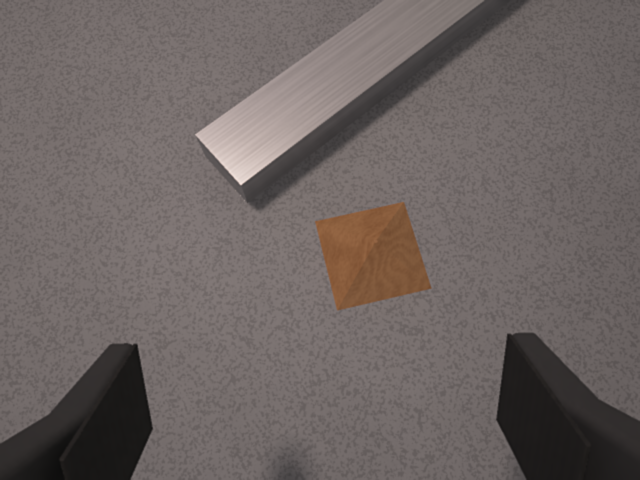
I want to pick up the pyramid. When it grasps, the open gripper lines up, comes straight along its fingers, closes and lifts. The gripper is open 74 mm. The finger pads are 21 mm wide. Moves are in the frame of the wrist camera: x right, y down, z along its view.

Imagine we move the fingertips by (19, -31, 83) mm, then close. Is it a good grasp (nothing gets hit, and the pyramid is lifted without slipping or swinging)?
No.
